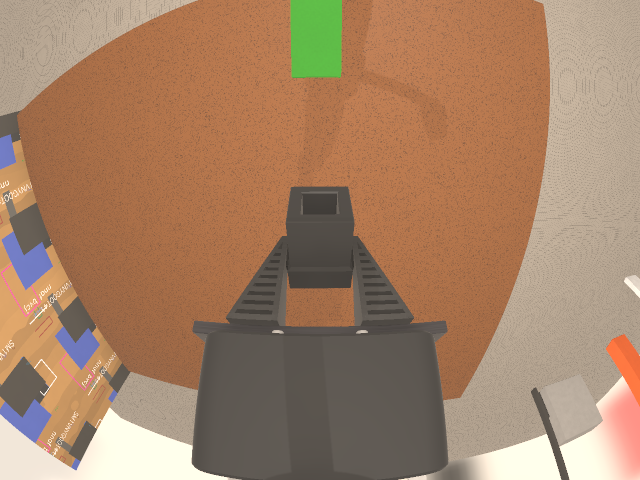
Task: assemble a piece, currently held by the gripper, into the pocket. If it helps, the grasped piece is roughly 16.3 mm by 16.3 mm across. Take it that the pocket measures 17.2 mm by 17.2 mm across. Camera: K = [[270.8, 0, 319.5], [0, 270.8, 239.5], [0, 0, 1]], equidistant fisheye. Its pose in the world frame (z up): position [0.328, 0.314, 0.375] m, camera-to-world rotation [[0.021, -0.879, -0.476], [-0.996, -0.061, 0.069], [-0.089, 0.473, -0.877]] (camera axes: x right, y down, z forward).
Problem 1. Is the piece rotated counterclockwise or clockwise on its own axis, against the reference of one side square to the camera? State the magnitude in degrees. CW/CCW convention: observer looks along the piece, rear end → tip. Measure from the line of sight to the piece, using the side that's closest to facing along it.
Counterclockwise, 1°
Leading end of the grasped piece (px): (316, 76)

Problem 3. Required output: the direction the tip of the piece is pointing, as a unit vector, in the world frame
[-0.99, -0.01, -0.14]

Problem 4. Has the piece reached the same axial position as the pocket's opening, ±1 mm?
No

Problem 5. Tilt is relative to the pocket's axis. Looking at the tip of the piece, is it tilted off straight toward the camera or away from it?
Toward

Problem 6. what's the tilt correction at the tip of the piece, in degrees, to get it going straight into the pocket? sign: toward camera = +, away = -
-6°

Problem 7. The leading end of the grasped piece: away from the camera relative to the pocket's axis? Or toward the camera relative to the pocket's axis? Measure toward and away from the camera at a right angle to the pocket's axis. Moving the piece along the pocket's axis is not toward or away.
Toward

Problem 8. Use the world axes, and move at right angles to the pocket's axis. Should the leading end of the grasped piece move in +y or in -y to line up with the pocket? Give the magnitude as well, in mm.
-y, 1 mm
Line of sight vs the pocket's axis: 56°
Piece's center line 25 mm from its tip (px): (315, 11)

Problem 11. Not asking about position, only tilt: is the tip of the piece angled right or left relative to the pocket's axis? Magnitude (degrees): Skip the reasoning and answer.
0°

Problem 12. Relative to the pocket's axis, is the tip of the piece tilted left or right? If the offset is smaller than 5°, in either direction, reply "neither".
neither
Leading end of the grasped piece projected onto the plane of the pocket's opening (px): (317, 204)
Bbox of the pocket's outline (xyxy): [300, 192, 339, 213]
